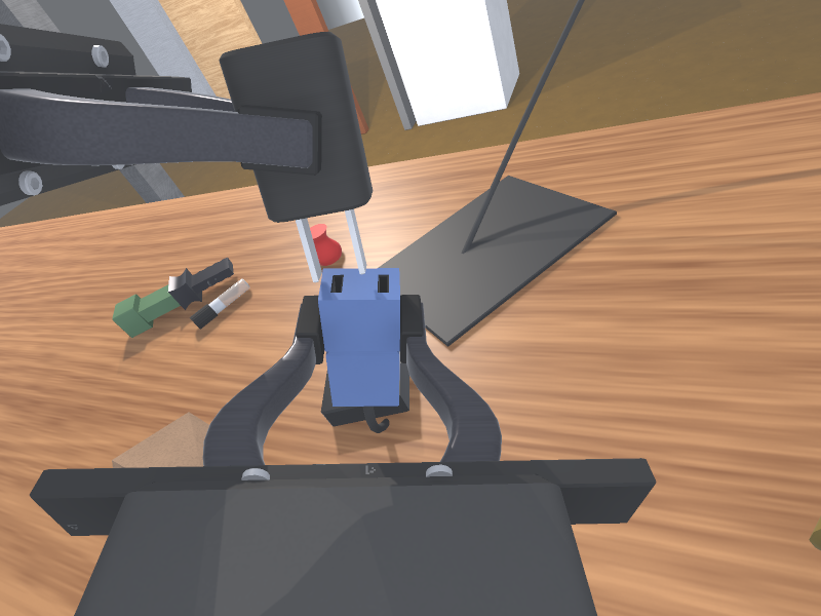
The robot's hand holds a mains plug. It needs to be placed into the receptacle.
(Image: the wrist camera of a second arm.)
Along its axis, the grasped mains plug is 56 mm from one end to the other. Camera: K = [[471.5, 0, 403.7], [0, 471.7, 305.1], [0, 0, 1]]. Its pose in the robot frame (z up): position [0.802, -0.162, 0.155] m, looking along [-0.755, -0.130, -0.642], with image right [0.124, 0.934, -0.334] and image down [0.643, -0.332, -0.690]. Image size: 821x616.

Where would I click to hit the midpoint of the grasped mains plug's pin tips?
[340, 274]
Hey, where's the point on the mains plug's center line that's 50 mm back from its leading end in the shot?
[288, 72]
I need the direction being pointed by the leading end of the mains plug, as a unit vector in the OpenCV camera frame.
[0.18, 0.89, 0.42]
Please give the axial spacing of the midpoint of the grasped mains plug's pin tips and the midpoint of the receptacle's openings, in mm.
3.0 mm
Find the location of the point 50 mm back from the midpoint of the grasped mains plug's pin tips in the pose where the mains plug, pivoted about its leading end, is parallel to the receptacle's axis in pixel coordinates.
[322, 77]
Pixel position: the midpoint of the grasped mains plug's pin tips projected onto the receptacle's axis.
[359, 274]
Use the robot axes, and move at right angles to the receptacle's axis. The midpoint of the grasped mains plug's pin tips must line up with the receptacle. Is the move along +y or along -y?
+y
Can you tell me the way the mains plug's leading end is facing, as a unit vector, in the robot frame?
[0.28, -0.18, -0.94]
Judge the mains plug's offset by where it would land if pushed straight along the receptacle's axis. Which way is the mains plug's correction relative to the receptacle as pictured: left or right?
Right
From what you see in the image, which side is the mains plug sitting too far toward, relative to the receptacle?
The left
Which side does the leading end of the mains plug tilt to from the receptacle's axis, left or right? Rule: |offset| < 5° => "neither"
right
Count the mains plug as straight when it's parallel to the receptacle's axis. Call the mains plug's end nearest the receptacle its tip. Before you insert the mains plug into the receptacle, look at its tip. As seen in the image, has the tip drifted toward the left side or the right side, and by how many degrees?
The right side, 9 degrees
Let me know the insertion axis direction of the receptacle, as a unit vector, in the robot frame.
[-0.02, -0.35, -0.94]
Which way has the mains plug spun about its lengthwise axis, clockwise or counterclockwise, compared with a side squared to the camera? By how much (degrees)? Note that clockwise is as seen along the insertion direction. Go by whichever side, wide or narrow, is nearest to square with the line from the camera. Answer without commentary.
clockwise, 12°
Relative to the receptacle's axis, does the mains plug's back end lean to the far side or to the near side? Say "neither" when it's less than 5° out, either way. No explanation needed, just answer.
far side
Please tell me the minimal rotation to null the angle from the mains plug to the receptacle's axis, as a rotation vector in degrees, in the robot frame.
[-9, 16, -6]
